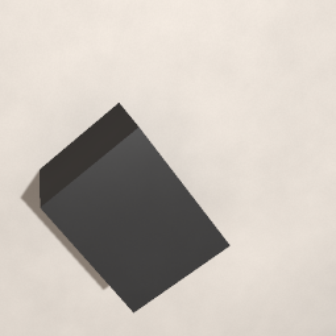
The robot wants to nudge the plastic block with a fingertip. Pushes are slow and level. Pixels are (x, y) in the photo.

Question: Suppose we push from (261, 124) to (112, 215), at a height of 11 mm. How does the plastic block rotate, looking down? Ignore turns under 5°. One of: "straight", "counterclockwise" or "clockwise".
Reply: clockwise
